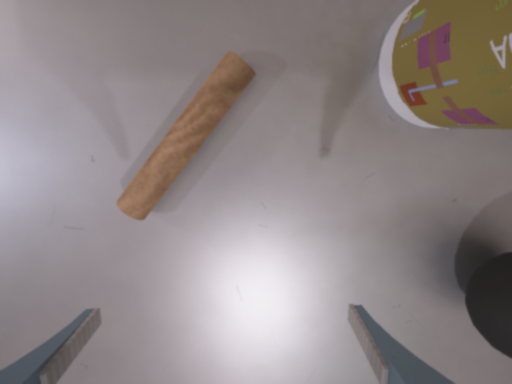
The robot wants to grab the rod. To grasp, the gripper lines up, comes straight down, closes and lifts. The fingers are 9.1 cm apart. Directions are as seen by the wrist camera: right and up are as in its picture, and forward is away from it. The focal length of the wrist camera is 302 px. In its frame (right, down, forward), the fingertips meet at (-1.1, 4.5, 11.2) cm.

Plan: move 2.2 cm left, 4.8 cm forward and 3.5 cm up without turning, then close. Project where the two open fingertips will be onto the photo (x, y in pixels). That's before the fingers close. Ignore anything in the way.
(105, 212) and (278, 210)

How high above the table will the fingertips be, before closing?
1.4 cm

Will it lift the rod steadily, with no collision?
No.

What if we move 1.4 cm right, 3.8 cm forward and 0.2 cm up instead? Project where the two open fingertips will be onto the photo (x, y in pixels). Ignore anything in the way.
(170, 280) and (353, 278)

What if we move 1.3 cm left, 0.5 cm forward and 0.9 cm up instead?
(73, 286) and (309, 283)

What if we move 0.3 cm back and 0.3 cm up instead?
(96, 311) and (350, 307)

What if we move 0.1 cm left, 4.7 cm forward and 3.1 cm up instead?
(145, 219) and (319, 217)

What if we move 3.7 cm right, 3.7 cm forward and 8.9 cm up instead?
(216, 103) and (400, 102)
